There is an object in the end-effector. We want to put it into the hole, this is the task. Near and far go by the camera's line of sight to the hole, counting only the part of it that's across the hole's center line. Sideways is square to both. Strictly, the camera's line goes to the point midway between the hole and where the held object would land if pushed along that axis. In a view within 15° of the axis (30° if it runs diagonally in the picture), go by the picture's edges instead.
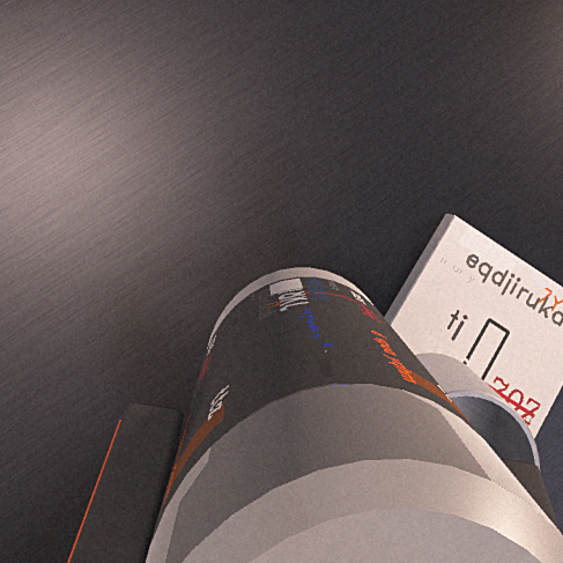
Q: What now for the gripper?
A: Shift the object 20.0 mm right and 54.5 mm farther from the camera. Then push it straight in.

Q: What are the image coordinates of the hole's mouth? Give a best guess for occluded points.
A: (464,475)

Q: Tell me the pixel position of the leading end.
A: (298,357)

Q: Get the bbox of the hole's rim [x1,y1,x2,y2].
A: [390, 396, 535, 556]

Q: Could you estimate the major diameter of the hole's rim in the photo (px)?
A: 161 px

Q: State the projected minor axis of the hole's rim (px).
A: 144 px

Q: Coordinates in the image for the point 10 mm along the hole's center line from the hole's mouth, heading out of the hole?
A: (480,499)

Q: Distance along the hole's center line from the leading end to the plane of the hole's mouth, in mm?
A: 26.0 mm

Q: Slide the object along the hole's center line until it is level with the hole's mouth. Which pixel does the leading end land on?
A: (291,321)

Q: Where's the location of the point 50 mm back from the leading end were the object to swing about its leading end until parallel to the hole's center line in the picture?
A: (332,515)
